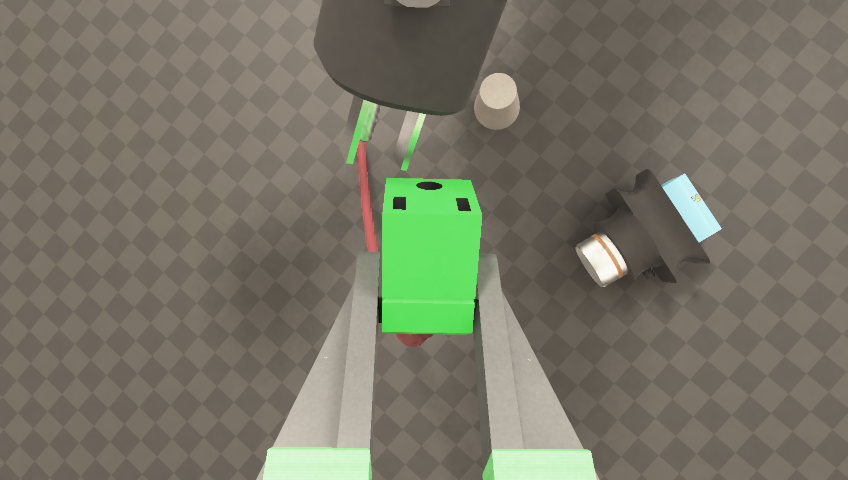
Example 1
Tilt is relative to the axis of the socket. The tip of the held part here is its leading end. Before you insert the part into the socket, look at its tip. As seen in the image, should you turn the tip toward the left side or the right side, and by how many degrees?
The right side, 16 degrees
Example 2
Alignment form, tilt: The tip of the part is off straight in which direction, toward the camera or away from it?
The tip is off straight by 10° away from the camera.
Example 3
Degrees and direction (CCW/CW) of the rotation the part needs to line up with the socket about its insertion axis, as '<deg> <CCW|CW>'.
20 CW
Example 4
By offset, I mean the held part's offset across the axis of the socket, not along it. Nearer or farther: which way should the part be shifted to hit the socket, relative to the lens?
Nearer
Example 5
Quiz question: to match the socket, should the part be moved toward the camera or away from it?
Toward it
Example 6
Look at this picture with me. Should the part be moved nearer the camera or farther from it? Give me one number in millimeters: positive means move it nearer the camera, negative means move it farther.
+17 mm
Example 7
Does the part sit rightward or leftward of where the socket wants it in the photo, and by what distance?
Leftward, 14 mm
